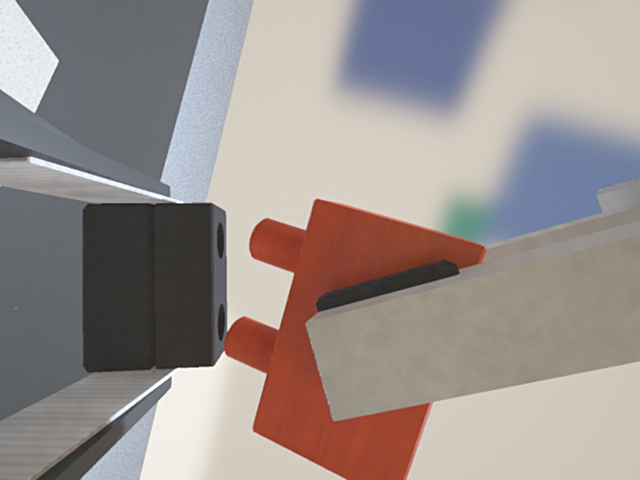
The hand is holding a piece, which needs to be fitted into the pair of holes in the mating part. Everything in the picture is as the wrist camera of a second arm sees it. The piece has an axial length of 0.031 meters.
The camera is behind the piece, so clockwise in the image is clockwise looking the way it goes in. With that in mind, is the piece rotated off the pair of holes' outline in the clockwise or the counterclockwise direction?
It's rotated off in the counterclockwise direction.

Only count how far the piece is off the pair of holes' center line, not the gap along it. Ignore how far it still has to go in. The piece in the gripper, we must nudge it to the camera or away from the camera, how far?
Away from the camera, 16.1 mm.

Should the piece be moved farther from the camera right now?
Yes

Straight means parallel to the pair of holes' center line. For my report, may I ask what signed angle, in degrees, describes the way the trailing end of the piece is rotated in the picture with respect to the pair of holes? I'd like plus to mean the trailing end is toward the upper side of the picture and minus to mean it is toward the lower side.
-20°

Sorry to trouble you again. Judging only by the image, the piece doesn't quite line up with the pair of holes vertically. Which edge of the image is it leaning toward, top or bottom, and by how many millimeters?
Bottom, 1.2 mm

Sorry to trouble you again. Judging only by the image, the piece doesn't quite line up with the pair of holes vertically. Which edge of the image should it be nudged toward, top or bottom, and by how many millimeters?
Top, 1.2 mm

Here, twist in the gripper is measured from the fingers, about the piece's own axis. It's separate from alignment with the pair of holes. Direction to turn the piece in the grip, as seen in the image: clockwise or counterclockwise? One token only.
clockwise

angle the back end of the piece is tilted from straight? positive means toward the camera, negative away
+19°

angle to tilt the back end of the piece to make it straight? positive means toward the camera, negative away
-19°
